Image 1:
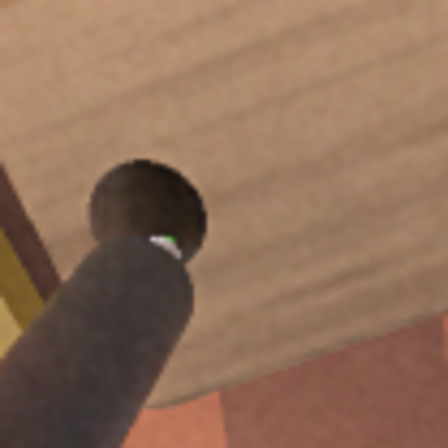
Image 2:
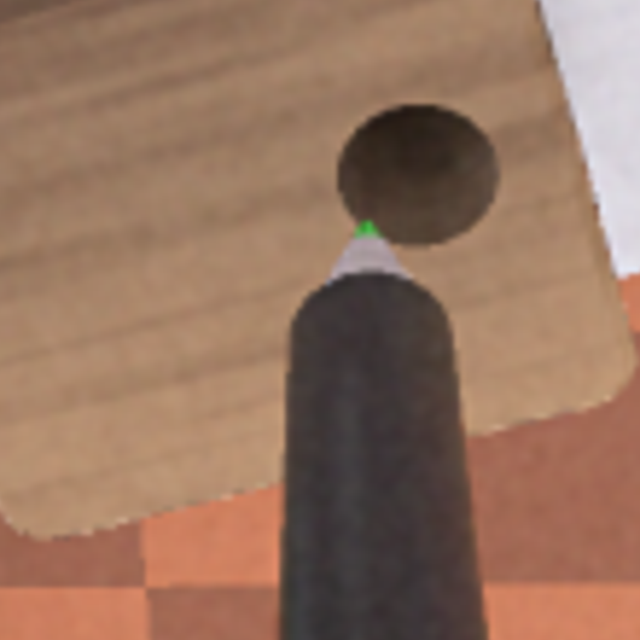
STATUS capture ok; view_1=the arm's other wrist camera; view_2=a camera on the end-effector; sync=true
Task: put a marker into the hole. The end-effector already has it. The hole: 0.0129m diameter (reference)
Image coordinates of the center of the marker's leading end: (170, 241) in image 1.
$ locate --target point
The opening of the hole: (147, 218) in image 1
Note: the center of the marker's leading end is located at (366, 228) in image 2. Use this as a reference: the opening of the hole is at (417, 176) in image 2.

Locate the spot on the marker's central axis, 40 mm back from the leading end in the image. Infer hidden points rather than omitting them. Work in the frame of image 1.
(58, 407)
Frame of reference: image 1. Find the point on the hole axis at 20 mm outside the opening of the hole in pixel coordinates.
(100, 276)
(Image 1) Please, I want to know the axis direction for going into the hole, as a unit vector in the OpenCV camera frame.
[0.02, -0.41, 0.91]
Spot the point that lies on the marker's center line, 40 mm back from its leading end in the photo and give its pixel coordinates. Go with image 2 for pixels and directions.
(381, 599)
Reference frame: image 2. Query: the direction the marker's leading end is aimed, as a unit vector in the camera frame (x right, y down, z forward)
[0.01, -0.35, 0.94]
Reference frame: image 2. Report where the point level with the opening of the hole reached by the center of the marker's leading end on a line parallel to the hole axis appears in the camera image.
(364, 173)
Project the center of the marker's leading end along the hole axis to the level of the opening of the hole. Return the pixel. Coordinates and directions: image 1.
(186, 219)
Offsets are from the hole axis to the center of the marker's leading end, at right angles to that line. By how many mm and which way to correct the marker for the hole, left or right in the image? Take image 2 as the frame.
4.2 mm right
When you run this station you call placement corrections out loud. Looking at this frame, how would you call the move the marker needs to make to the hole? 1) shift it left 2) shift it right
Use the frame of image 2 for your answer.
2
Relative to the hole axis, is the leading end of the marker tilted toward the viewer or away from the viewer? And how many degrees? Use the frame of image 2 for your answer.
Away, 1°
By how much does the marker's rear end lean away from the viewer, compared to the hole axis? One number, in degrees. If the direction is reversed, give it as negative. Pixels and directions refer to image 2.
-1
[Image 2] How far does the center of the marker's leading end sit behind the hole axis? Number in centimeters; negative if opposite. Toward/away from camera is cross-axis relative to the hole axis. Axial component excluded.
-0.05
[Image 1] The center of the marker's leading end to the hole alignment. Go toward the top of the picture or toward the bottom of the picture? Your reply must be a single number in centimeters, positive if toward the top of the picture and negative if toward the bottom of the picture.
0.01
